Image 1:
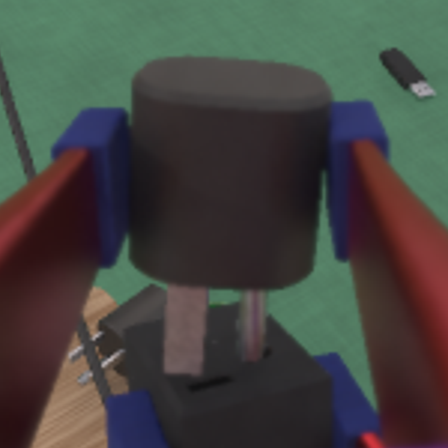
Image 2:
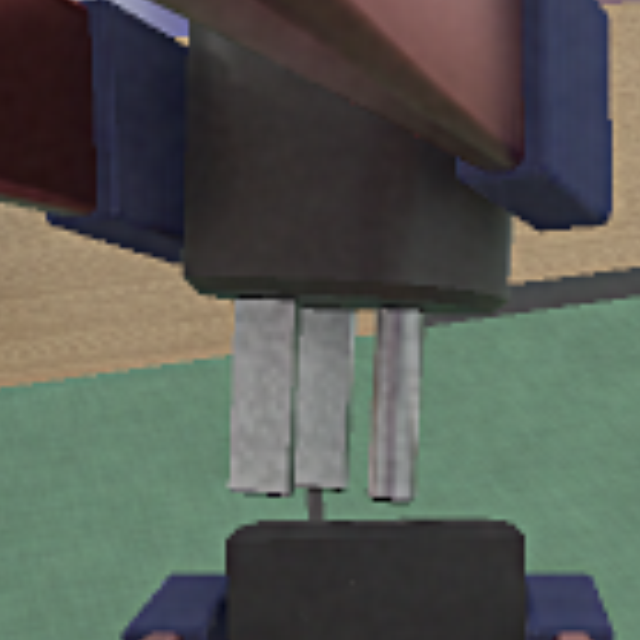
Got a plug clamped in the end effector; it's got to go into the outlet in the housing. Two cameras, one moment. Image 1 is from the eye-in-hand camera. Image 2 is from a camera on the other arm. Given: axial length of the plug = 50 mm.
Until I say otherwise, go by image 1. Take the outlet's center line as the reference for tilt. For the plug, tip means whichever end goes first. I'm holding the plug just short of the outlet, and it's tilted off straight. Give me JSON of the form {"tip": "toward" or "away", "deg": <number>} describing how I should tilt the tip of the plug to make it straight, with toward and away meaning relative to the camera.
{"tip": "toward", "deg": 3}

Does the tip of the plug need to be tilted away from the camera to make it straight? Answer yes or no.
no

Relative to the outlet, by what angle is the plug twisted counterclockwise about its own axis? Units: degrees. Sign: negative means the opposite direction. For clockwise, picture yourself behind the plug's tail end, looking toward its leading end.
-25

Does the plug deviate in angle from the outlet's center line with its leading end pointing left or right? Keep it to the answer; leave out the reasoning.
left

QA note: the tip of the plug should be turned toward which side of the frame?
Right
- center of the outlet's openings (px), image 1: (224, 357)
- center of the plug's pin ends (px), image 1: (215, 354)
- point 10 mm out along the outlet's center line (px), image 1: (222, 307)
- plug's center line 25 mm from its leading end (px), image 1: (224, 223)
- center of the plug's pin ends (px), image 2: (336, 496)
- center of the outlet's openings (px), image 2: (361, 522)
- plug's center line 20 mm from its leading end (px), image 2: (346, 290)
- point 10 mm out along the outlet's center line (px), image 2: (359, 423)
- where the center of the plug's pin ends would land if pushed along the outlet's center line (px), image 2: (337, 523)
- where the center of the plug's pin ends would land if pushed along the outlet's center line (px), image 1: (216, 367)
